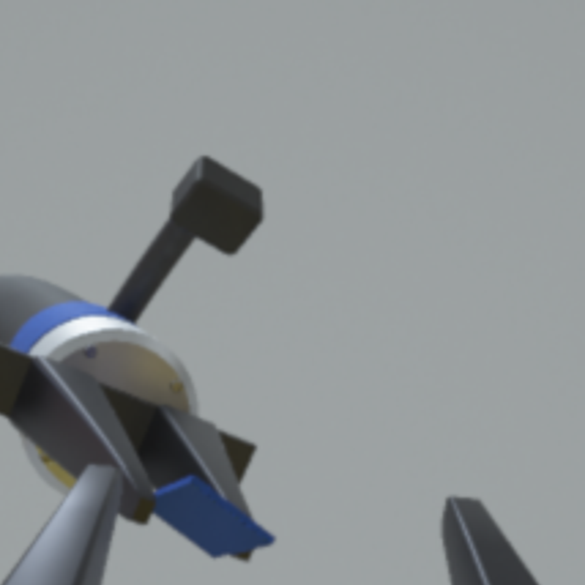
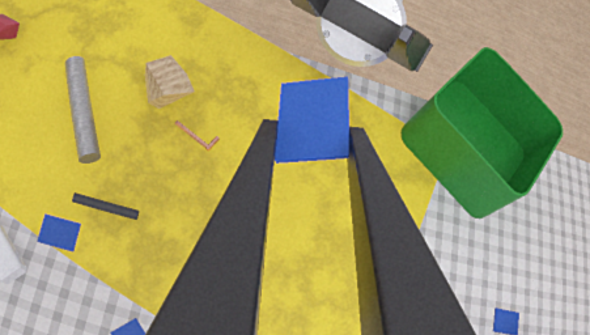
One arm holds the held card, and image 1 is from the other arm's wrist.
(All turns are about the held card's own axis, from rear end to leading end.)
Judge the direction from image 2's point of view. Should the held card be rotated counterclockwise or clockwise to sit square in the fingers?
Clockwise

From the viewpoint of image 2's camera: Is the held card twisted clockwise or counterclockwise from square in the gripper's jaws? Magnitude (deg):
17° counterclockwise

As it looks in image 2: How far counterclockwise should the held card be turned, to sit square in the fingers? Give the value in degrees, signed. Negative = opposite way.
-17
